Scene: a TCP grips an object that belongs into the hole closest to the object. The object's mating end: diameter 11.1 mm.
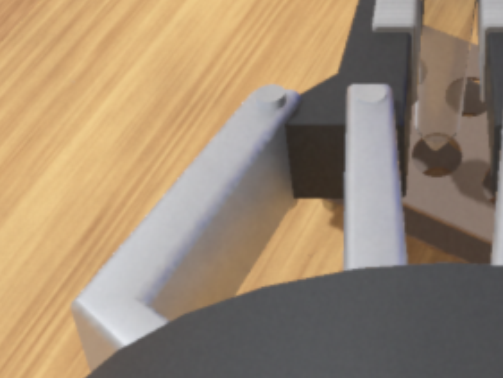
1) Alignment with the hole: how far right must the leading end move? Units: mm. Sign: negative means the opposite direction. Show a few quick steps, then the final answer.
Leading end at [435, 145], hole at [437, 154]
Gap along the axis ≈ 7.5 mm
Pushed straight in, it lands at [435, 160]
Its miss has a component of 1.6 px left
Scale that way ≈ 3.91 px/mm
Offset = 1.6 / 3.91 = 0.4 mm
So: 0.4

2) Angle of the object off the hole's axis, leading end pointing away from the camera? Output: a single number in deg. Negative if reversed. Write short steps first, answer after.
If it were straight, the object would be seen about 30° from end-on
It's seen about 33° from end-on
Its top leans 33 - 30 = 3° away from the camera, so its leading end points towards the camera
So: -3

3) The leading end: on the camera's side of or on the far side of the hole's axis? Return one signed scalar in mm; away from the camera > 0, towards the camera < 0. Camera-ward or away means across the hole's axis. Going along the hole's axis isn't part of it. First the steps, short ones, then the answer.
Leading end at [435, 145], hole at [437, 154]
Gap along the axis ≈ 7.5 mm
Pushed straight in, it lands at [435, 160]
Its miss has a component of 5.9 px towards the camera
Scale that way ≈ 3.44 px/mm
Offset = 5.9 / 3.44 = 1.7 mm
So: -1.7

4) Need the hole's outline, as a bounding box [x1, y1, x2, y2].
[411, 132, 462, 177]

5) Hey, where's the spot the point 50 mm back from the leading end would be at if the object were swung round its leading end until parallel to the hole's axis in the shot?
[432, 19]
